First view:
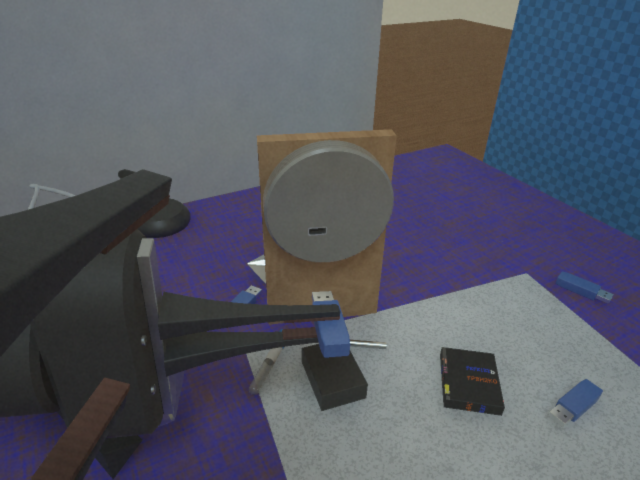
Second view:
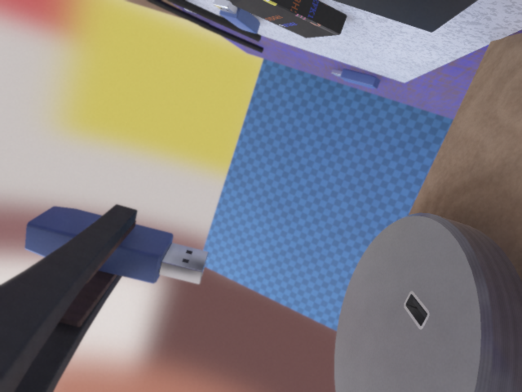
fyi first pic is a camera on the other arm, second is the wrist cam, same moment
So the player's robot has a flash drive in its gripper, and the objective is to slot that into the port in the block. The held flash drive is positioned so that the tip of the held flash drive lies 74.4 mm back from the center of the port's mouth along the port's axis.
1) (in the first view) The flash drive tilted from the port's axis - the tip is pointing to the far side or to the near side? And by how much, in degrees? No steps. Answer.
far side, 3 deg

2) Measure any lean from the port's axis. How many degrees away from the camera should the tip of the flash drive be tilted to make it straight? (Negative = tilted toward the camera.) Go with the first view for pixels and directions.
-3°

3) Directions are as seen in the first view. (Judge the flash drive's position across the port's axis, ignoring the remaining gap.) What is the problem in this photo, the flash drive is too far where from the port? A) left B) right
A

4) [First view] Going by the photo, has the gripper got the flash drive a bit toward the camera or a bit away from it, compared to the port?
A bit toward the camera, 4.2 mm.

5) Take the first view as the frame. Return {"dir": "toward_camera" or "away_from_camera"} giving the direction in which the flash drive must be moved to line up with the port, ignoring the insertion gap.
{"dir": "away_from_camera"}
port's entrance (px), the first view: [317, 231]
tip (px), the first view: [321, 294]
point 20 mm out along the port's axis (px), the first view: [321, 246]
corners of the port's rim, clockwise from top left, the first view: [309, 228], [325, 227], [325, 233], [309, 234]
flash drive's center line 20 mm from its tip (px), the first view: [327, 315]
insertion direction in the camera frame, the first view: [-0.16, -0.55, 0.82]
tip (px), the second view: [204, 267]
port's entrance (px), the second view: [416, 309]
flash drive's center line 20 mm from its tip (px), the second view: [138, 251]
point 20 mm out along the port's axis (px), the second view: [363, 293]
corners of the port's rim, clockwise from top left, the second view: [411, 293], [428, 314], [421, 327], [405, 305]
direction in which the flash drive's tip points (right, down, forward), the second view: [0.96, 0.26, 0.09]
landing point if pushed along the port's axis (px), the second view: [426, 332]
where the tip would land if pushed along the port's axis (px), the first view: [304, 229]
